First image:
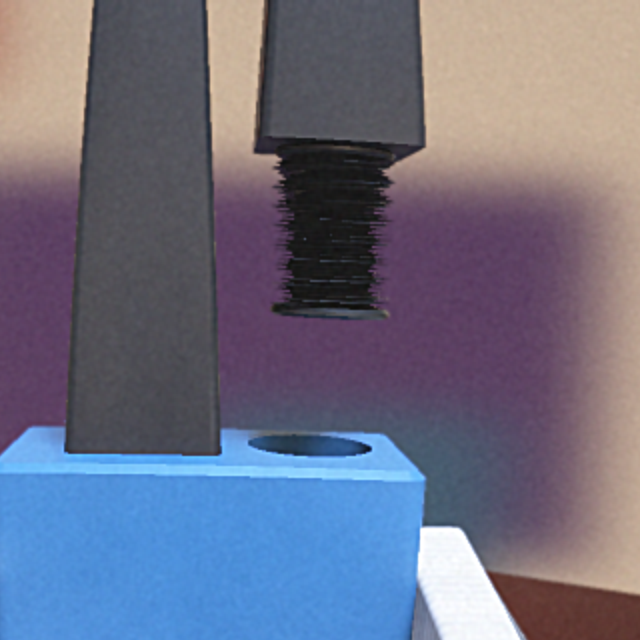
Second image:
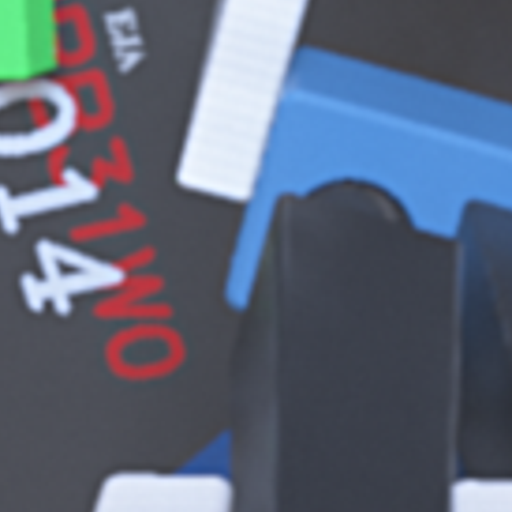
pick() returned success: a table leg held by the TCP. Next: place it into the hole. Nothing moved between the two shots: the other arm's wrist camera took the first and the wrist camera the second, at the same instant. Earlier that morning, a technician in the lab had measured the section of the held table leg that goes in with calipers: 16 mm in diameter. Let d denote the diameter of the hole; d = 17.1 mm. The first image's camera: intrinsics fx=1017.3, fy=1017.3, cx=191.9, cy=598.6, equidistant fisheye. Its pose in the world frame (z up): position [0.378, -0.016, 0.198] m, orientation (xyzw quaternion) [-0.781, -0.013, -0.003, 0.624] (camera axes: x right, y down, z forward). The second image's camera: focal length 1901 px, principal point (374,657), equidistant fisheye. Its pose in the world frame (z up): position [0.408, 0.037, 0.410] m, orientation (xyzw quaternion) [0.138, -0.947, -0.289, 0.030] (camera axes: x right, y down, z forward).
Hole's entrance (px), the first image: (310,445)
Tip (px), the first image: (329,316)
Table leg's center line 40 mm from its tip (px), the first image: (337,15)
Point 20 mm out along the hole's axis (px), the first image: (315,298)
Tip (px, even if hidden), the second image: (347,247)
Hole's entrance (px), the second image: (349,244)
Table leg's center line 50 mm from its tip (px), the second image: (343,399)
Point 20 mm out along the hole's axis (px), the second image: (348,291)
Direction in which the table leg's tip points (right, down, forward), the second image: [-0.01, -0.47, 0.88]
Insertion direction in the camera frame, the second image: [-0.01, -0.47, 0.88]
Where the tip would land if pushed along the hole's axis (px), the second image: (347,209)
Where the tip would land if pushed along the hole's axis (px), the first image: (323,451)
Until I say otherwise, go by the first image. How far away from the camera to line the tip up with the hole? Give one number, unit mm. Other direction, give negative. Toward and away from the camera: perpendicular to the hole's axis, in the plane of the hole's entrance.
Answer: 4.1
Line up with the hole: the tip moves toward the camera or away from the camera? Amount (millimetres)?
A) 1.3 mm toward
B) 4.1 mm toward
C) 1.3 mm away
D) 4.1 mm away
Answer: D
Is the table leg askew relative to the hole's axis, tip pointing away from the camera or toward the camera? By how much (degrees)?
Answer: 0°
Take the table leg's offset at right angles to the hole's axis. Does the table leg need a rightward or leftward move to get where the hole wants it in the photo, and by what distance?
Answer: Leftward, 1.9 mm
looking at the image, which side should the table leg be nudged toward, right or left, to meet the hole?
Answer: left
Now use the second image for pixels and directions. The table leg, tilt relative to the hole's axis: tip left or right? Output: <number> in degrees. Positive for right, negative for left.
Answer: 0
